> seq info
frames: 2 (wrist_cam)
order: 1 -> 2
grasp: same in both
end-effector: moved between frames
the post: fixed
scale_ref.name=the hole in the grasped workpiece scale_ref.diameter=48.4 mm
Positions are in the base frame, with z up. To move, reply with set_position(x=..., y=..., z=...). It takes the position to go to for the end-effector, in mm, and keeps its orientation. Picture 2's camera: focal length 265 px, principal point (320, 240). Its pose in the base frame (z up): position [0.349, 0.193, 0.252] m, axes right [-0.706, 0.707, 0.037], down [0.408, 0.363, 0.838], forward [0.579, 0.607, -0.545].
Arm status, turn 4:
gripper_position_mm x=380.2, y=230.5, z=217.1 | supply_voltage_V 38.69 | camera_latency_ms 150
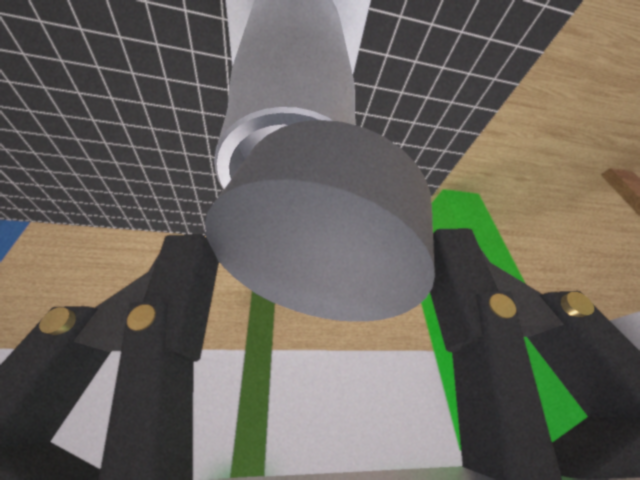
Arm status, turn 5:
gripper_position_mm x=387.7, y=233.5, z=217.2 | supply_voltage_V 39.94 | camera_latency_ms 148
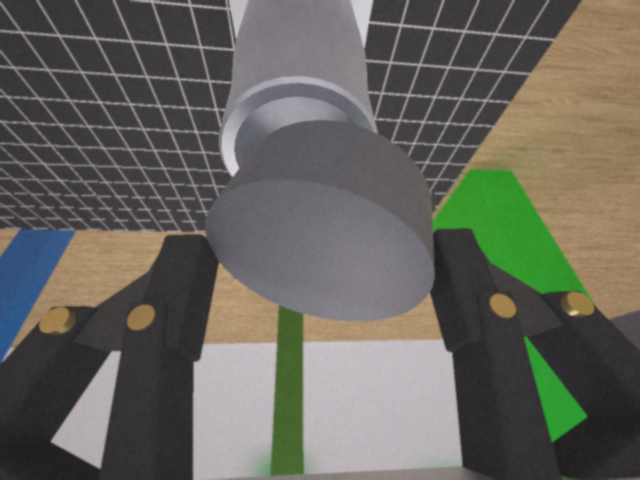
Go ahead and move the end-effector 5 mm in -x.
set_position(x=382.7, y=233.5, z=217.2)

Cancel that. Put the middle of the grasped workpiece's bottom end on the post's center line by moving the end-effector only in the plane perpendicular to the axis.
set_position(x=390.6, y=224.8, z=217.2)
